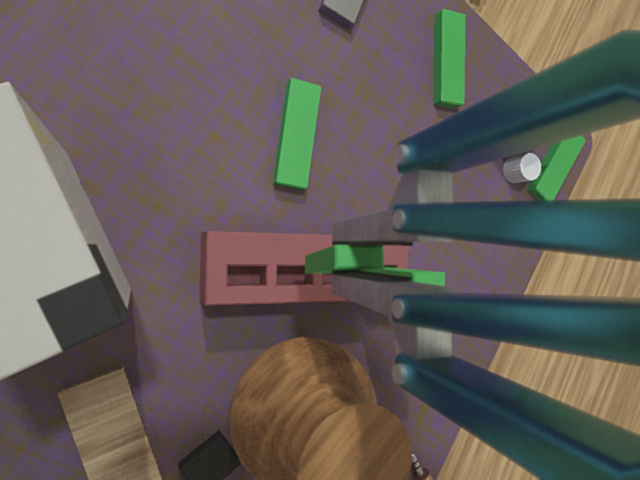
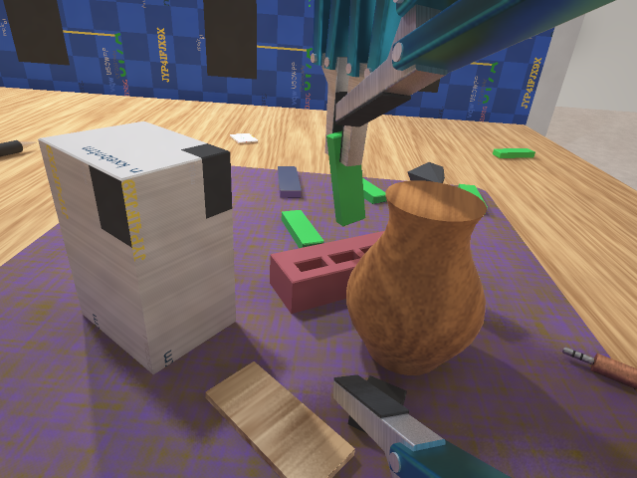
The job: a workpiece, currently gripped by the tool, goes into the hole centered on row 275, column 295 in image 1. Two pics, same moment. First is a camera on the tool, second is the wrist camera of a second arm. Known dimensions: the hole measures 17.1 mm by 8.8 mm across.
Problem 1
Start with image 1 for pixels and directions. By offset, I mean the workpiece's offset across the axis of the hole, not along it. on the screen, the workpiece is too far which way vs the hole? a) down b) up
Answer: b
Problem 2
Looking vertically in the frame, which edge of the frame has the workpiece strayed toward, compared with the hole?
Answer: The top edge
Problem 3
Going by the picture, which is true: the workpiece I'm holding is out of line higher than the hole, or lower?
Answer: higher
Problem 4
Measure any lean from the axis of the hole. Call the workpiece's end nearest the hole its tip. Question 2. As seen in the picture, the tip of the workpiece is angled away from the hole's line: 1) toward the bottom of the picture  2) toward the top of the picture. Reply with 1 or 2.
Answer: 1
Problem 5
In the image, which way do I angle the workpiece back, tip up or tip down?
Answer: Tip up
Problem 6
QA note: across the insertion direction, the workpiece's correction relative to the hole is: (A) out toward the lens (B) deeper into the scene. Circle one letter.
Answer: A
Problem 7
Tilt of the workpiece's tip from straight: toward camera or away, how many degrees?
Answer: Away, 10°
